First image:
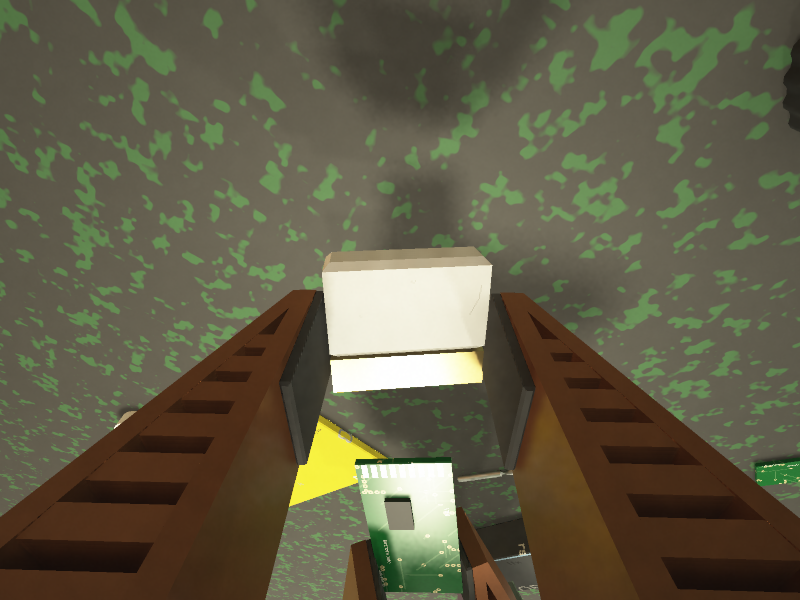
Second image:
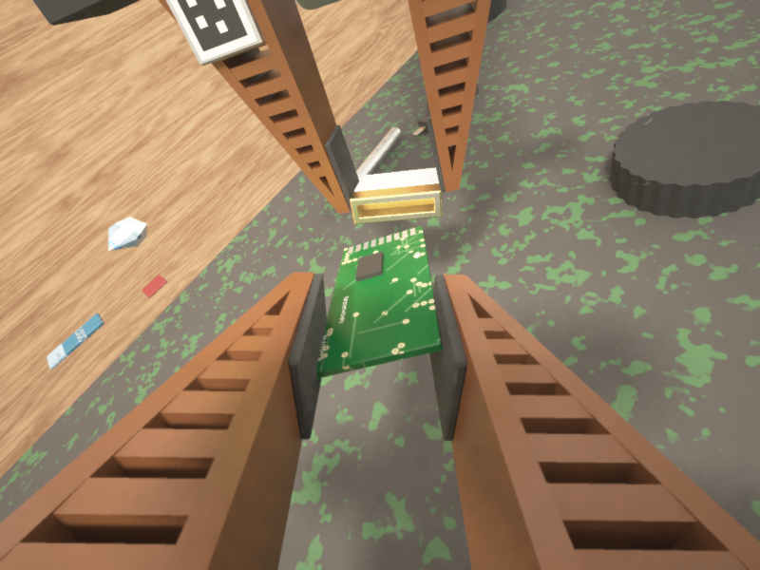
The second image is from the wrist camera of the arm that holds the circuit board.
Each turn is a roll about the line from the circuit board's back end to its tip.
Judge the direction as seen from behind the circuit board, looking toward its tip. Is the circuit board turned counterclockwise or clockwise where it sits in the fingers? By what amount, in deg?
Counterclockwise, 20°
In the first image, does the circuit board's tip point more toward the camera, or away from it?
Toward
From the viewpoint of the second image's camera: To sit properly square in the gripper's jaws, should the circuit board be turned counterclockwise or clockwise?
Clockwise
